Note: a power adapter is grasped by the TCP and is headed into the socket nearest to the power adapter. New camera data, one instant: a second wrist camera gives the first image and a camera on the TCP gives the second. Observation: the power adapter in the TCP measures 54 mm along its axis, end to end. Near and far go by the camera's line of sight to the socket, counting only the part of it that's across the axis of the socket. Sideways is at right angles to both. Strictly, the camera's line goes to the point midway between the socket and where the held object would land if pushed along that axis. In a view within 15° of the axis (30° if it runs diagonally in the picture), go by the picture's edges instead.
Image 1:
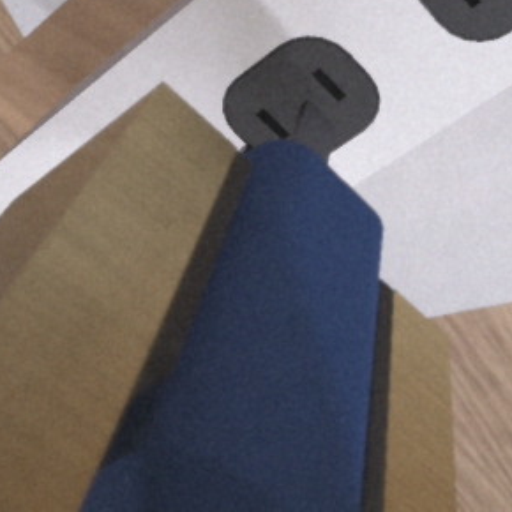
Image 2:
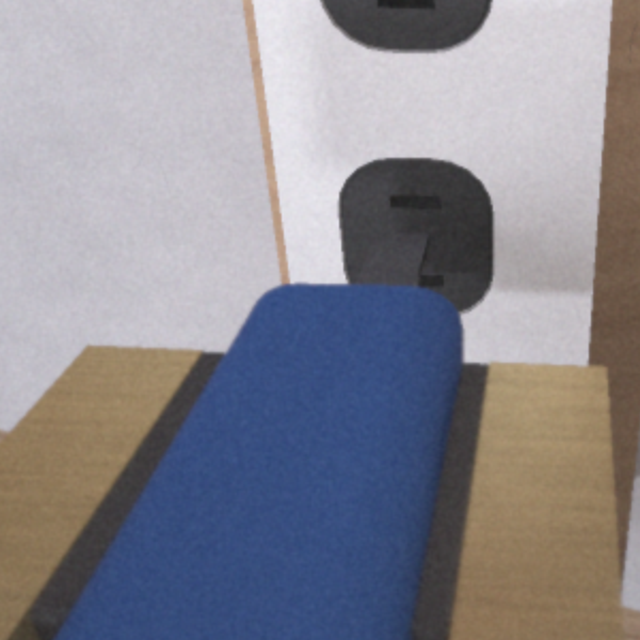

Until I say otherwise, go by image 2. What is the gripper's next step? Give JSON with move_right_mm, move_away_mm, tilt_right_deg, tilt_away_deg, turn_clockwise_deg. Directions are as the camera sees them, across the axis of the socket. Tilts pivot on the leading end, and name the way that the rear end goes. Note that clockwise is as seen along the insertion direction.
{"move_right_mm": 0.0, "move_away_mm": 0.1, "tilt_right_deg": 0, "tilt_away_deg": 0, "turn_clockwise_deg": 0}
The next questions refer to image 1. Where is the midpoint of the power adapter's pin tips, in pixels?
(288, 136)
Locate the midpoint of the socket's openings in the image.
(300, 105)
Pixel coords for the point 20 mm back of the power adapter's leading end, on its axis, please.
(253, 236)
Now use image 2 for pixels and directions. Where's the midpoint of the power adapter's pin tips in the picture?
(406, 279)
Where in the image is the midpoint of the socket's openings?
(417, 242)
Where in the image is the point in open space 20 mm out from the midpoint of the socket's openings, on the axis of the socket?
(386, 344)
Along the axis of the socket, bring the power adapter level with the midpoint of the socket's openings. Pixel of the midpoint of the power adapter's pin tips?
(417, 241)
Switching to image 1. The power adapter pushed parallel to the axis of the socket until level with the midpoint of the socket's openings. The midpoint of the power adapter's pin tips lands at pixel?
(300, 105)
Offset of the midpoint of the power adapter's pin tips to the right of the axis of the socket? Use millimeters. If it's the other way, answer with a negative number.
-0.1
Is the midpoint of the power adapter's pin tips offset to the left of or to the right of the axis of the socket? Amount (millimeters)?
0.1 mm left
